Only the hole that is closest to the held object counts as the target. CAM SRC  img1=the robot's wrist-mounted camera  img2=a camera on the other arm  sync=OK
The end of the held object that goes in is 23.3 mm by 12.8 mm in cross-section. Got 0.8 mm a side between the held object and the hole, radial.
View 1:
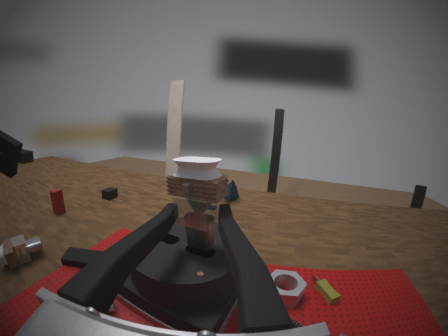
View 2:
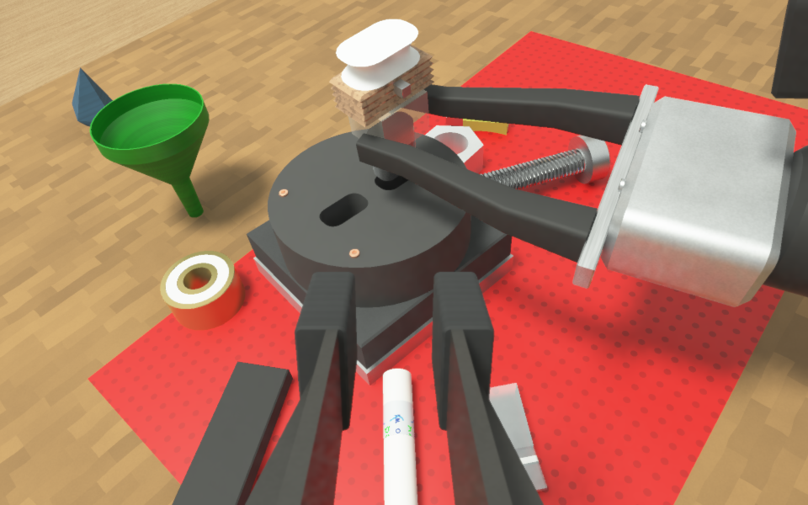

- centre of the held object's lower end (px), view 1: (200, 244)
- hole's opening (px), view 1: (200, 250)
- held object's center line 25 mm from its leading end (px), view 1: (199, 217)
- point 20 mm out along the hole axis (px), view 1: (200, 229)
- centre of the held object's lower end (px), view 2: (395, 166)
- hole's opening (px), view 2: (397, 174)
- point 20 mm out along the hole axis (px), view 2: (393, 143)
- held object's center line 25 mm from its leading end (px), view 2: (390, 127)
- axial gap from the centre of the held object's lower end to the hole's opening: 5.2 mm
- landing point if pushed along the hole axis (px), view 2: (396, 174)
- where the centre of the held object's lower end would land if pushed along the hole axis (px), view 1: (200, 249)
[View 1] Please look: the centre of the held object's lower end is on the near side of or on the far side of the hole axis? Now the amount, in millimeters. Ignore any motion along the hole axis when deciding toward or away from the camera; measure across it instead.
far side, 0.6 mm
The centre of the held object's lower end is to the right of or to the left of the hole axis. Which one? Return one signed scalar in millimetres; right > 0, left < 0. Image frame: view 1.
0.3
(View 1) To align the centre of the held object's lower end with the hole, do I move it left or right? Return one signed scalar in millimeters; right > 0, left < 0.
-0.3
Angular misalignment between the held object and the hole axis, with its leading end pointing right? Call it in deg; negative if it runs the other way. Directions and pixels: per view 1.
4
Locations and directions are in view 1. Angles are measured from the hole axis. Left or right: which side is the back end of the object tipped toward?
Left
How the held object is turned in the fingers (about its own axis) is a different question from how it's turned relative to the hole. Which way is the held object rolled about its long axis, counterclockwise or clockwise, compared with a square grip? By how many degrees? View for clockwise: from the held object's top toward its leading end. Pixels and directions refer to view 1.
clockwise, 22°
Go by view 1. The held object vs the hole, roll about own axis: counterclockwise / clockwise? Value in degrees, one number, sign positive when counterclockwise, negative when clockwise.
0
